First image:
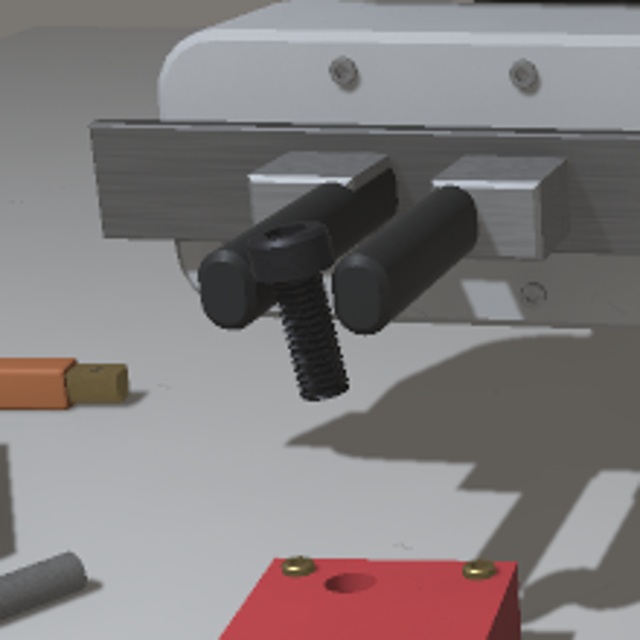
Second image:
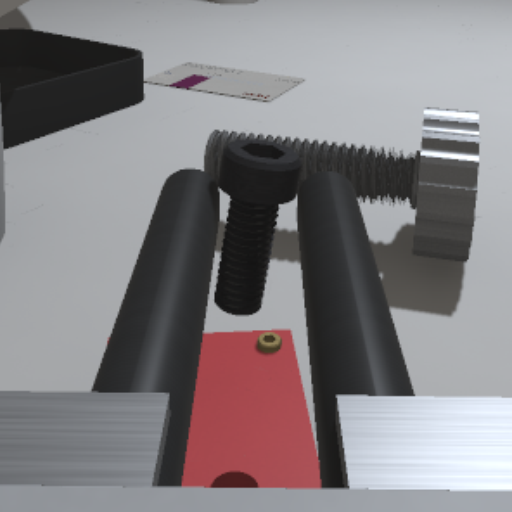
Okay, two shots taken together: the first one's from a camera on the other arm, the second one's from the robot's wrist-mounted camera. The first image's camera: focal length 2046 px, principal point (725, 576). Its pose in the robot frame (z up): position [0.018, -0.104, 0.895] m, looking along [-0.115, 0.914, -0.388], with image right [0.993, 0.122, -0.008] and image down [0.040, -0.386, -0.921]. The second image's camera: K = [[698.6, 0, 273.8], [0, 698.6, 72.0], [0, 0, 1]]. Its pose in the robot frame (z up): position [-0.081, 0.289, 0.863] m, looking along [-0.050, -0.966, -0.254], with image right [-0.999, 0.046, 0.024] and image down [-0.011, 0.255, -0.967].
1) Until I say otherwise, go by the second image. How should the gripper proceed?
Tilt the held object's back end 8 deg left and 2 deg to the near side, pivoting on its leading end. Move the held object 3 mm to the near side. Then guide it straight in.
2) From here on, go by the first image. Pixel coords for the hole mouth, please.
(350, 582)
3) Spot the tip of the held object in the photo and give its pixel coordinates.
(325, 392)
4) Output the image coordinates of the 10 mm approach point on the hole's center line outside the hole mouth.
(345, 525)
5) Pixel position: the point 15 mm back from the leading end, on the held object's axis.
(302, 300)
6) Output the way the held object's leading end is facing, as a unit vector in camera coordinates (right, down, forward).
[0.15, 0.90, 0.41]
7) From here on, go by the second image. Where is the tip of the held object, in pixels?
(237, 303)
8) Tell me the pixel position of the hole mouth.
(234, 491)
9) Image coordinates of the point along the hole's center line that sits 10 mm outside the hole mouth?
(234, 441)
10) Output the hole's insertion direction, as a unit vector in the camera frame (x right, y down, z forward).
[-0.02, 0.97, 0.25]
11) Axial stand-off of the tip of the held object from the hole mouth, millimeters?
34 mm
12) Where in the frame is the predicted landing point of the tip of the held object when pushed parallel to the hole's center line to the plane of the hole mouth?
(235, 474)
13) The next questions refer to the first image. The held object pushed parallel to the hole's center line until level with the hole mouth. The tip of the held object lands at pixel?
(342, 591)
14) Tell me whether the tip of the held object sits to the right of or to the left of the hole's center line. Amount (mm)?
1 mm left
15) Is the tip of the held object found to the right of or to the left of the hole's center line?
left
